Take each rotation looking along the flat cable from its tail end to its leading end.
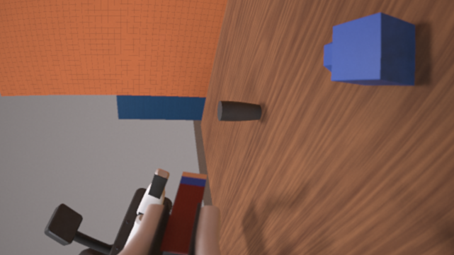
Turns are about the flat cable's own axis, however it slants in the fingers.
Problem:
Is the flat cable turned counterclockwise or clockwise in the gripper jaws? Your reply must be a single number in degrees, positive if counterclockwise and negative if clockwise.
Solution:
-8
